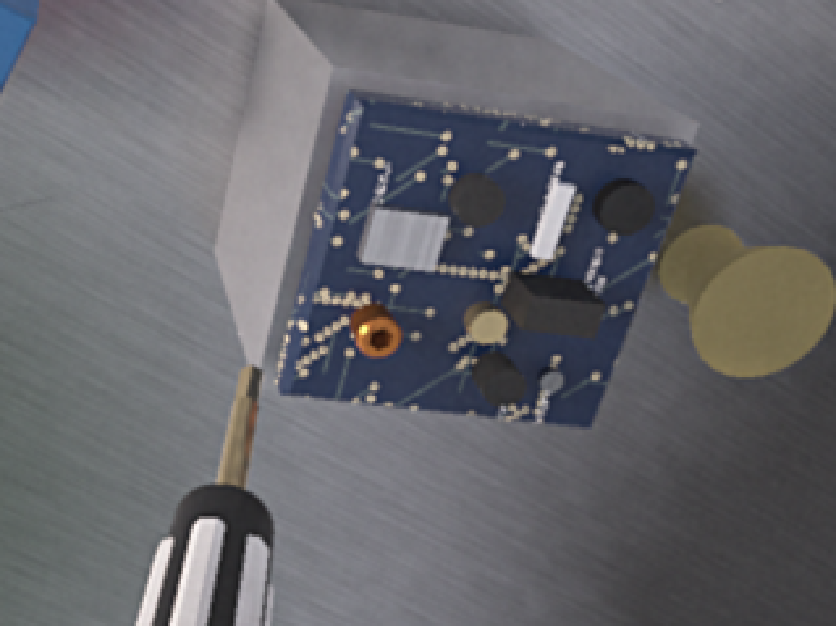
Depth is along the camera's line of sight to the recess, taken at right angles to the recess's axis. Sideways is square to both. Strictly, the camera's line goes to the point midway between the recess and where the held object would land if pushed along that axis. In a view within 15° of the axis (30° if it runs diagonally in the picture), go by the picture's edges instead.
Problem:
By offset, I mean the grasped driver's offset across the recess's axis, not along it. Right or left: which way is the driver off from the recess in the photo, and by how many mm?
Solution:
Left, 18 mm
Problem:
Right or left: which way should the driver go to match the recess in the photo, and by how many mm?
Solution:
Right, 18 mm
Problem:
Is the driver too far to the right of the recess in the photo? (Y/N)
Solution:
N
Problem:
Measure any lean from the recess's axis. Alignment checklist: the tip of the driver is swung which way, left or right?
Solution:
right
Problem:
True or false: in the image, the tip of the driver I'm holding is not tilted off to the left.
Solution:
True
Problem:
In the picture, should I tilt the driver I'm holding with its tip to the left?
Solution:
Yes
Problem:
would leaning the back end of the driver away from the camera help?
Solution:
yes
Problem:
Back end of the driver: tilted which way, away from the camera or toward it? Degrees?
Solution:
Toward the camera, 11°
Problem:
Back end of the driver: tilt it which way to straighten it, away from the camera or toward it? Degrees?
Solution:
Away from the camera, 11°
